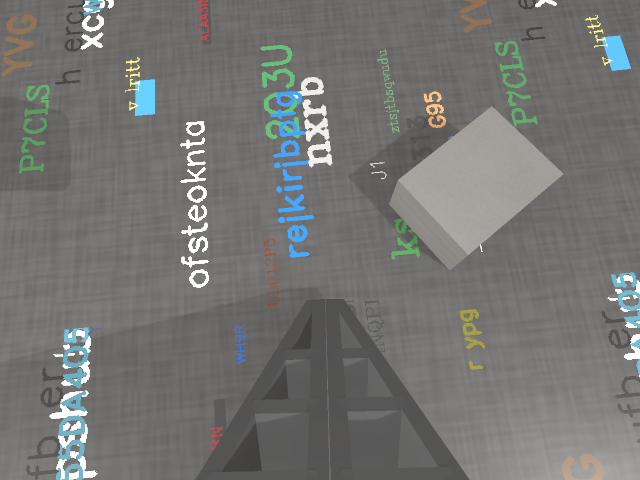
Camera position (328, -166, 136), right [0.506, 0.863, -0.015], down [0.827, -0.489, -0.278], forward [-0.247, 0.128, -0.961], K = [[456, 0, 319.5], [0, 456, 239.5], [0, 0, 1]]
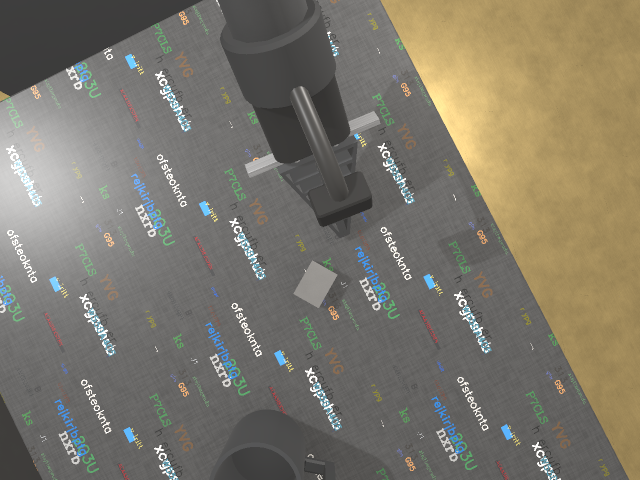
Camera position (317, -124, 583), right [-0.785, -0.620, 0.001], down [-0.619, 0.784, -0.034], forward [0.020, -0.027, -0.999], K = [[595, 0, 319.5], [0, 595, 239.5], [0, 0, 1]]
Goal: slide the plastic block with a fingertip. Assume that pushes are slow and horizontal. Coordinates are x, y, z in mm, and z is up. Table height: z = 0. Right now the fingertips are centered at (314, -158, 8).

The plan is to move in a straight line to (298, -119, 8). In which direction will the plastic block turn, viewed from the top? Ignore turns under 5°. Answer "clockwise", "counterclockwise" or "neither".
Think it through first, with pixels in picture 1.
The push goes from (325, 311) to (411, 196).
In picture 1, it goes mostly up.
The center of mass is at (470, 190).
The push's line passes left of the center of mass.
Pushing up, left of the center of mass, turns it clockwise.
Answer: clockwise
